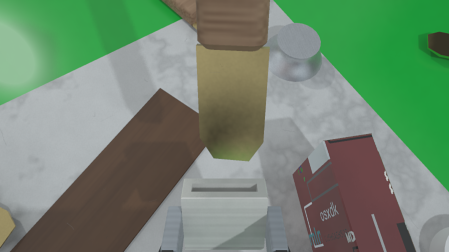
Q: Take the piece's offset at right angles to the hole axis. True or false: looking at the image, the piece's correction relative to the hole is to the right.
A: False
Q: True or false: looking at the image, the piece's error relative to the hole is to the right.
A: True
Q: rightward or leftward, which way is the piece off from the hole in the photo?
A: rightward
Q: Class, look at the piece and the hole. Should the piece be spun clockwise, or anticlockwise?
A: anticlockwise
